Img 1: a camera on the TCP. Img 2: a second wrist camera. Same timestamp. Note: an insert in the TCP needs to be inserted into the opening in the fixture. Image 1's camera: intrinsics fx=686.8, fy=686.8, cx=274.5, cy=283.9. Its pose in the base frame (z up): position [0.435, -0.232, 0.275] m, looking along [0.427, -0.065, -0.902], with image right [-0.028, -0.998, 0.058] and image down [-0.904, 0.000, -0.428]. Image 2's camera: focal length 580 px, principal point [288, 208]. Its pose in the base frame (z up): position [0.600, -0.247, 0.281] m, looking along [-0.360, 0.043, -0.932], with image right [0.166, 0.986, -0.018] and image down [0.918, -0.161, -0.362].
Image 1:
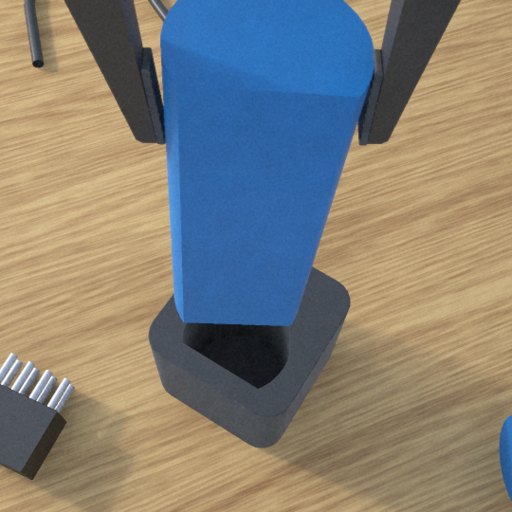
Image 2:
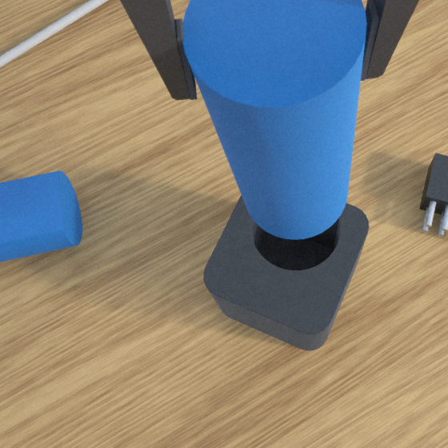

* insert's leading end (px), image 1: [237, 291]

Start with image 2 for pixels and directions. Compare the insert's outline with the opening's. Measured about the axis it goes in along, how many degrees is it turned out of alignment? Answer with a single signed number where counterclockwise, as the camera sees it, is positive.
+32 degrees

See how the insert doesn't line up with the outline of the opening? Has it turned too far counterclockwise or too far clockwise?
counterclockwise

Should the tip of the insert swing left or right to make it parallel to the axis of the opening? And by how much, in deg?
left, 2°

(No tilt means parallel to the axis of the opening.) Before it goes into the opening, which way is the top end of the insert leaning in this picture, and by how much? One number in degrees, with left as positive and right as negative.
2°
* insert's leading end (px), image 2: [295, 189]
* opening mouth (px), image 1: [237, 340]
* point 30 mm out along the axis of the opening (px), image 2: [295, 200]
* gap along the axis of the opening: 41.0 mm
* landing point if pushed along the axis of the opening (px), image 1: [236, 340]
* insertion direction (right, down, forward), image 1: [-0.06, 0.43, 0.90]
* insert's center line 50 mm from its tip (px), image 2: [287, 125]
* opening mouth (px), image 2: [295, 227]
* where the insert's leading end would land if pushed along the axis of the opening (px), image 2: [296, 227]

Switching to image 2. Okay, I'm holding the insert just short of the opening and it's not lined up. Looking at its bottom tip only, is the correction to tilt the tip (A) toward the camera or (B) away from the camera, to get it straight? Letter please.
A

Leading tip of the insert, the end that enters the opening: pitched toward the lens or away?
Away

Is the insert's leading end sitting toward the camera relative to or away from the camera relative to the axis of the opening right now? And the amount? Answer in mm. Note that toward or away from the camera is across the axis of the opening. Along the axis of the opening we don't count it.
0.0 mm
